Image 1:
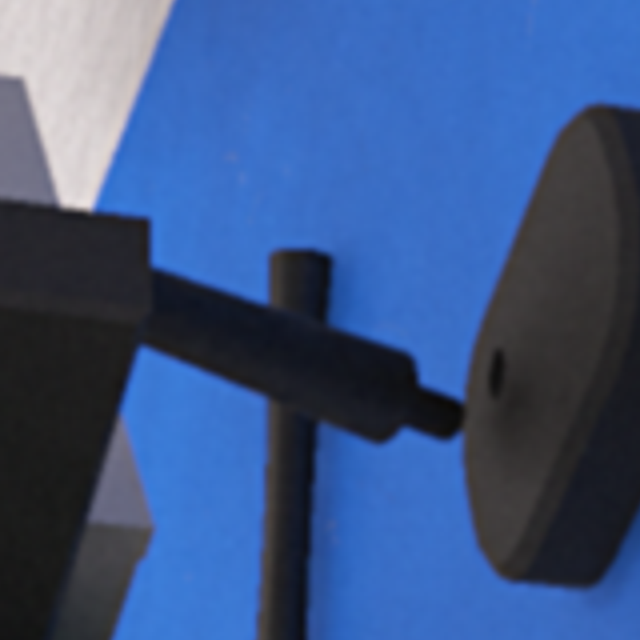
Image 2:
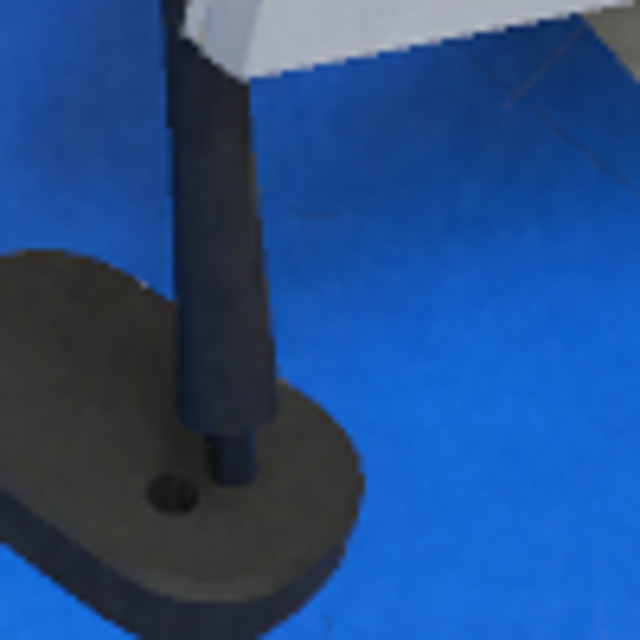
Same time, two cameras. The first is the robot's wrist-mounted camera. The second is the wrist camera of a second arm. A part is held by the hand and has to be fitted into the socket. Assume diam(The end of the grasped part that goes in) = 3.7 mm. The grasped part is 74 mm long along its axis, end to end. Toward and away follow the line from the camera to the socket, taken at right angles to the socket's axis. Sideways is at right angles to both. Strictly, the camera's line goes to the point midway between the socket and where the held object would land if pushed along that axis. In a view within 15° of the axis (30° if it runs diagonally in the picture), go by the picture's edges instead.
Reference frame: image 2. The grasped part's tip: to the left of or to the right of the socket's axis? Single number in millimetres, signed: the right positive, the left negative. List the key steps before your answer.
Tip at [233, 474], socket at [172, 494]
Gap along the axis ≈ 3.1 mm
Pushed straight in, it lands at [225, 500]
Its miss has a component of 52.4 px to the right
Scale that way ≈ 13.1 px/mm
Offset = 52.4 / 13.1 = 4.0 mm
Answer: 4.0
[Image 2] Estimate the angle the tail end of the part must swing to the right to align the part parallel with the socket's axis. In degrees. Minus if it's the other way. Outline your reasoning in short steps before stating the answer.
Tip at [233, 474]
30 mm back along its center line: [210, 129]
If it were straight, that would be at [318, 202]
The difference has a component of 126.3 px to the left
At about 14.36 px/mm, that's 126.3 / 14.36 = 8.8 mm
Its tail end leans asin(8.8 / 30) = 17° that way, so its tip points to the right
Answer: 17
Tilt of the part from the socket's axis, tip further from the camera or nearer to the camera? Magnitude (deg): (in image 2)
Nearer, 13°
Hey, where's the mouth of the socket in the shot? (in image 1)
[496, 373]
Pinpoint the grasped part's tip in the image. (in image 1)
[451, 420]
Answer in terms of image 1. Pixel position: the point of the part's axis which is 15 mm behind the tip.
[296, 362]
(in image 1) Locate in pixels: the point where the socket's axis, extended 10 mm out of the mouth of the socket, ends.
[374, 358]
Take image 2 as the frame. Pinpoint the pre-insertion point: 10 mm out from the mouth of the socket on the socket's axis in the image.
[196, 411]
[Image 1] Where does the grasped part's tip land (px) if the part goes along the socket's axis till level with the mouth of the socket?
[489, 425]
